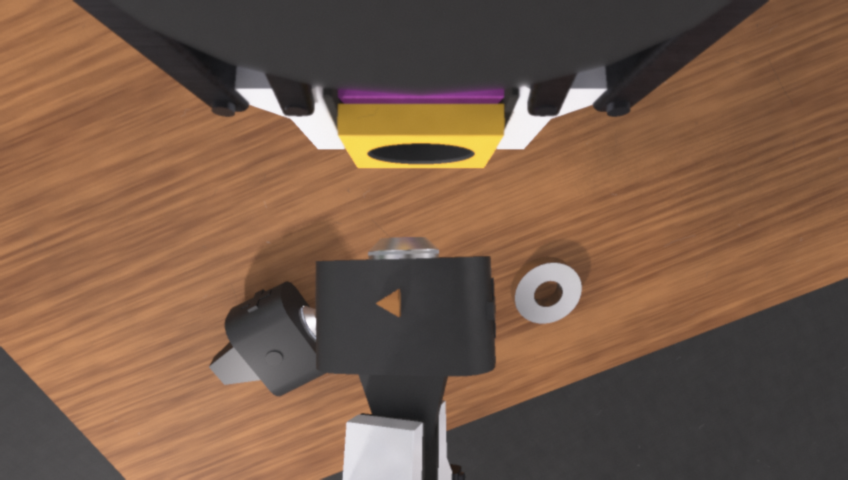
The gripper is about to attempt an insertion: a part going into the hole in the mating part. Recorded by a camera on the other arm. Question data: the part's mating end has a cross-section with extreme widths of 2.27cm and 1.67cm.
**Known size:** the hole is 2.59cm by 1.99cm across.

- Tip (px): (403, 237)
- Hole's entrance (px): (420, 154)
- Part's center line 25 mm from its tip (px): (405, 317)
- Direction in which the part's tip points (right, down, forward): [-0.03, -1.00, 0.05]
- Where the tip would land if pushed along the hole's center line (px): (403, 178)

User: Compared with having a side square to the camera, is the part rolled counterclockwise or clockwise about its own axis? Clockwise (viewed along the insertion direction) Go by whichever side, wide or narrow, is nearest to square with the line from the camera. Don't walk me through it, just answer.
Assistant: Counterclockwise

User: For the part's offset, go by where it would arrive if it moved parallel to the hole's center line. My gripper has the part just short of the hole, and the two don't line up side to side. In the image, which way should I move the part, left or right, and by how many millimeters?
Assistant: Right, 5.0 mm

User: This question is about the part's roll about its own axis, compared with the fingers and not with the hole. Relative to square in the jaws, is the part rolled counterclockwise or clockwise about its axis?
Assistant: Clockwise

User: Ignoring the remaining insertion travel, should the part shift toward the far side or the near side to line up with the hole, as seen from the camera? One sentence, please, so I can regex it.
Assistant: It should shift toward the near side.

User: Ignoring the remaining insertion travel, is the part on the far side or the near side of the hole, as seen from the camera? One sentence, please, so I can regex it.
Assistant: It is on the far side.

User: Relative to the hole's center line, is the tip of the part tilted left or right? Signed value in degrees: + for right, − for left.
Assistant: -2

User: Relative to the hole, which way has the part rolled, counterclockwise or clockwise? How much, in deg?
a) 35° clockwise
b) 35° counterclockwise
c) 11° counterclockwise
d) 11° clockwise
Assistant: c
